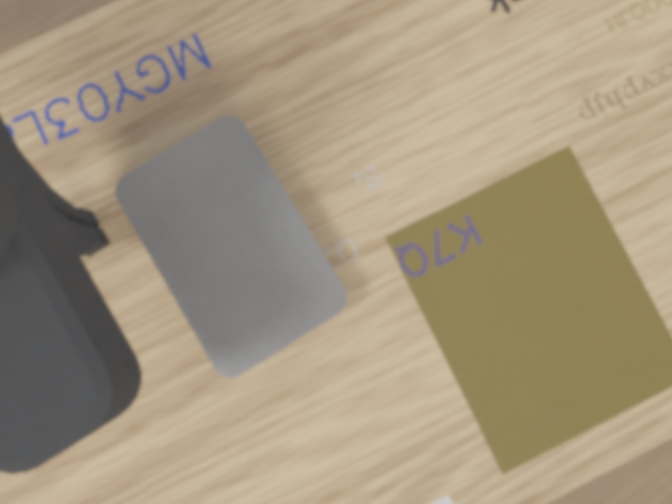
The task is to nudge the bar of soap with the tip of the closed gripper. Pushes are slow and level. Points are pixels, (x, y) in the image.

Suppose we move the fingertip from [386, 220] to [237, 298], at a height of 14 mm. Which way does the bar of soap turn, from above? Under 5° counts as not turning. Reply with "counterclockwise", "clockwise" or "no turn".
clockwise

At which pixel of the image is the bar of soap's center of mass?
[233, 244]

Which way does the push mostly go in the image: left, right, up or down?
left
